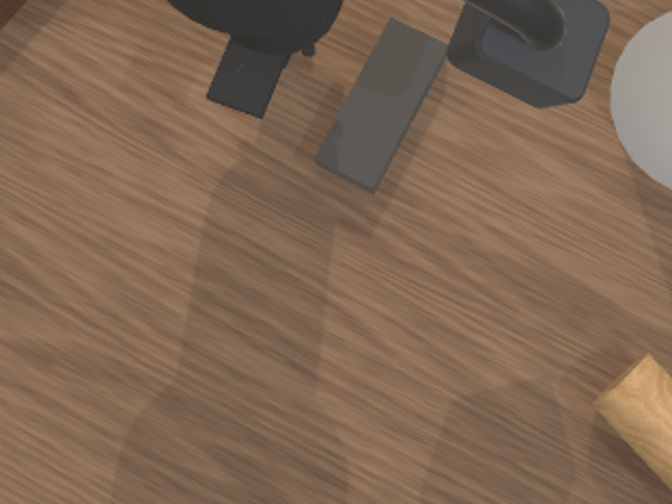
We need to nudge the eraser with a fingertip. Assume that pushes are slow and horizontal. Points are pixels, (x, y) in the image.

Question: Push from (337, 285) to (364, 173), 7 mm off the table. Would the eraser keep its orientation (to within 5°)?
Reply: Yes.
